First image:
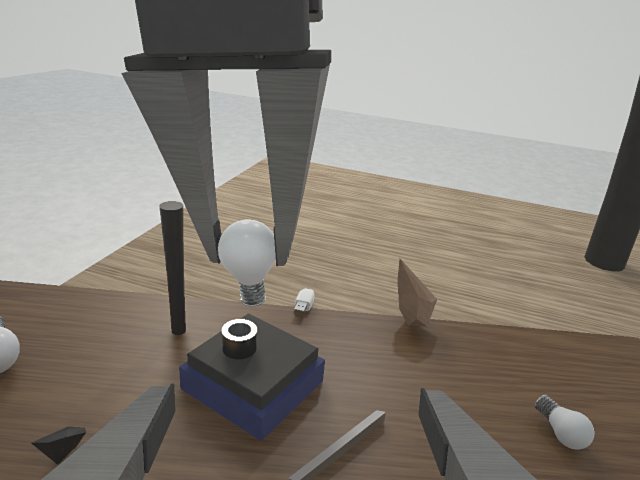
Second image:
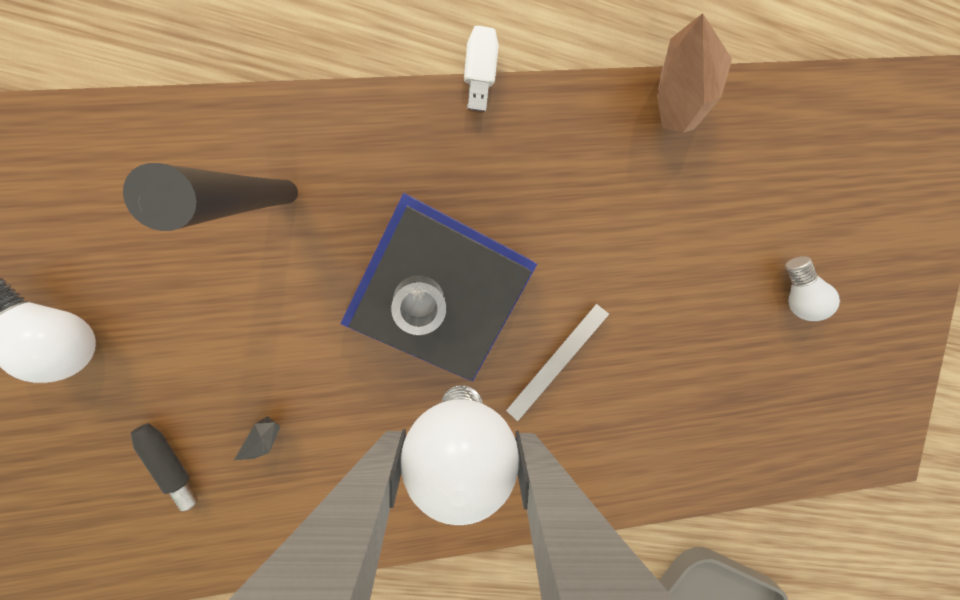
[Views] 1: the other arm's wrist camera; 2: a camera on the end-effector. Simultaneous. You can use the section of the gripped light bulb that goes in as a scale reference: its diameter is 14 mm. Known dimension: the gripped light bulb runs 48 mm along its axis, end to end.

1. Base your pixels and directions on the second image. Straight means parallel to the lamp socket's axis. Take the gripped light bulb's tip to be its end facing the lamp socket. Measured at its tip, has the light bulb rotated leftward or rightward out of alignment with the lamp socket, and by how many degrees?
Rightward, 6°
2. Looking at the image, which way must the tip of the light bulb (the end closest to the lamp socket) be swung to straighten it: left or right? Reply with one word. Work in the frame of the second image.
left
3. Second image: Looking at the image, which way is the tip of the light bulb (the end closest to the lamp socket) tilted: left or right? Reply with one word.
right
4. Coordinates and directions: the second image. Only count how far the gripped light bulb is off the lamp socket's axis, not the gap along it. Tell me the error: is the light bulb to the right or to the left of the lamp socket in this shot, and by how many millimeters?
To the right, 11 millimeters
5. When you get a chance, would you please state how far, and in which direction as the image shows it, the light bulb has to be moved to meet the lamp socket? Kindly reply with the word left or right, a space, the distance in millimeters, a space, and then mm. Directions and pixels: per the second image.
left 11 mm
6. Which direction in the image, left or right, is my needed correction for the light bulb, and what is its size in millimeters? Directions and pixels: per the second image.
Left, 11 mm
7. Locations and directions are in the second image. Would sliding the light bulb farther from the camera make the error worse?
Yes
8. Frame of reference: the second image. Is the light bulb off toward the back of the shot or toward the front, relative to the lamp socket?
Toward the back
